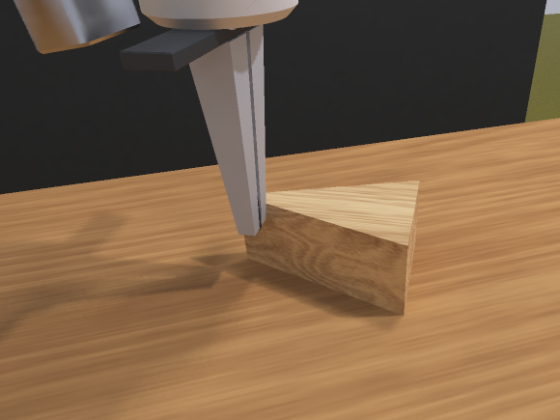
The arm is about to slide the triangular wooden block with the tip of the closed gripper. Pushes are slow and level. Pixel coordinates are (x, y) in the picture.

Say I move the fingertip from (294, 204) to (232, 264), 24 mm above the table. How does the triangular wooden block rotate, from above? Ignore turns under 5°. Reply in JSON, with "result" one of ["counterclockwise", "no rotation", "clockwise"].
{"result": "counterclockwise"}
